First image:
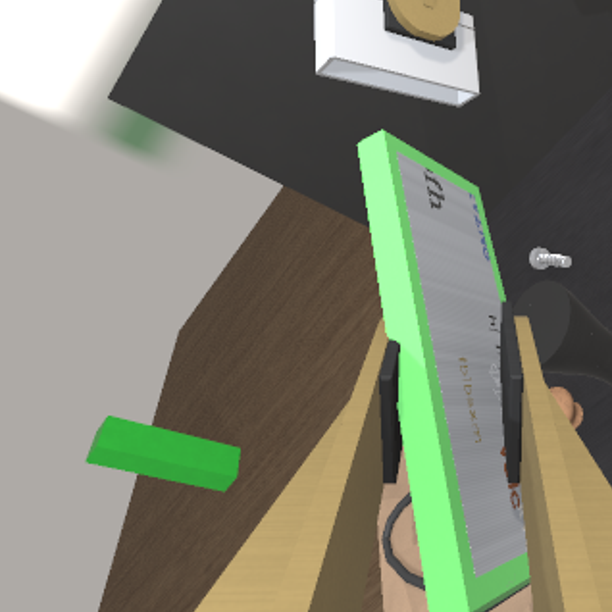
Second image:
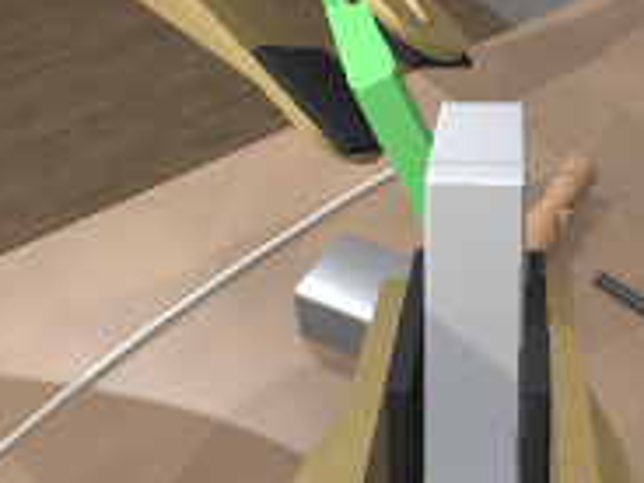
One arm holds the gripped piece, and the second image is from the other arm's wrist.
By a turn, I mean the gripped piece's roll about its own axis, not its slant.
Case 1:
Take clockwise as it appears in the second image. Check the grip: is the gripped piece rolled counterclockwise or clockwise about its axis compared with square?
clockwise

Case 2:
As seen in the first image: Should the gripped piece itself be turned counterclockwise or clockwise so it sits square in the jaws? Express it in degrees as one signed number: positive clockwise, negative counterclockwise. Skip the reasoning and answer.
+30.8

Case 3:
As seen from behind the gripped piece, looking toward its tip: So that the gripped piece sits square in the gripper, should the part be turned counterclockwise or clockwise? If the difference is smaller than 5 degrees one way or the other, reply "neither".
clockwise

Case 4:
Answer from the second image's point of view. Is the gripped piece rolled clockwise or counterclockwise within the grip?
clockwise
